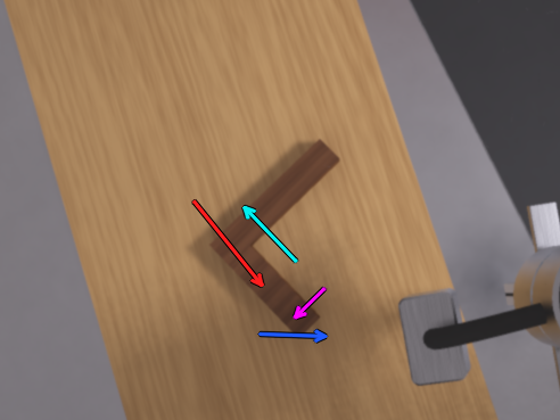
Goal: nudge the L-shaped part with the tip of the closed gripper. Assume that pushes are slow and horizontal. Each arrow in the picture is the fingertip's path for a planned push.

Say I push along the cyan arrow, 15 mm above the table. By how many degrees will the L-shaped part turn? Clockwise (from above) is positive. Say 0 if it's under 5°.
0
